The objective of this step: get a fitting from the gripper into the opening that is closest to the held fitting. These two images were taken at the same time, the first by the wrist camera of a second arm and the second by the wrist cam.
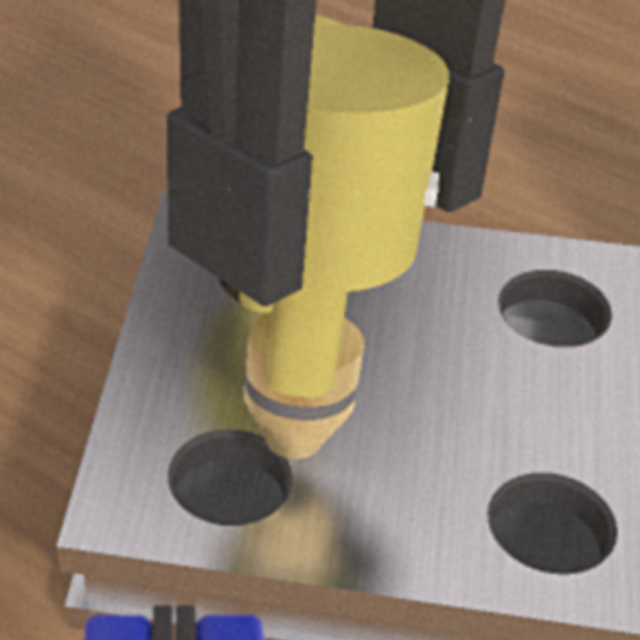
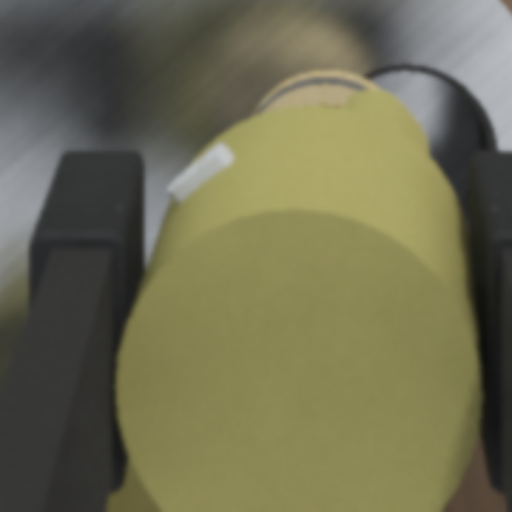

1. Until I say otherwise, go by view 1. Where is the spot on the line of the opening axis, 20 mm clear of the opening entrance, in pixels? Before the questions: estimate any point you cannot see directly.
[233, 399]

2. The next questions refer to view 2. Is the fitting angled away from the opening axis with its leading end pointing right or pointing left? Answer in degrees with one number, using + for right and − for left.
8

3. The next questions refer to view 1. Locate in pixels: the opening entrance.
[230, 476]

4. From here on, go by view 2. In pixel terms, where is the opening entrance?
[406, 161]

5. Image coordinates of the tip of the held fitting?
[332, 126]

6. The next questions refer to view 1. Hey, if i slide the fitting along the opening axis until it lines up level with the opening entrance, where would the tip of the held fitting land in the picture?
[290, 468]

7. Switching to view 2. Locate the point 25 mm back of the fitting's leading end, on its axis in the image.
[321, 206]

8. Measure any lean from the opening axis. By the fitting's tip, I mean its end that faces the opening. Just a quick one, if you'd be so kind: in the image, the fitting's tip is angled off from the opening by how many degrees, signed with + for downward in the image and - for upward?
-7°

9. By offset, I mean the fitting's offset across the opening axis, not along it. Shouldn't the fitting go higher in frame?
No

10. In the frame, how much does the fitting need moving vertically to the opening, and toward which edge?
5.5 mm, toward the bottom edge

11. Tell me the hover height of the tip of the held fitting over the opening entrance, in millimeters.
7.0 mm

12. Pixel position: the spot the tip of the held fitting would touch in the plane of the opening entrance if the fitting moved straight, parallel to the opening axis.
[325, 114]

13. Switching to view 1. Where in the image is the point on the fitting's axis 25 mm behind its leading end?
[308, 320]

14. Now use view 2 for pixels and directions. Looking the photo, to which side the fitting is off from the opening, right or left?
Left

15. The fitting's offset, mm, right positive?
-9.4 mm

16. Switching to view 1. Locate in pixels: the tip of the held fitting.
[293, 442]

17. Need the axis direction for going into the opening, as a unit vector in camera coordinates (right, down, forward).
[0.00, 0.59, 0.81]

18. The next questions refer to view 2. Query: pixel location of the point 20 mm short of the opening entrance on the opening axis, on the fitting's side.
[432, 202]
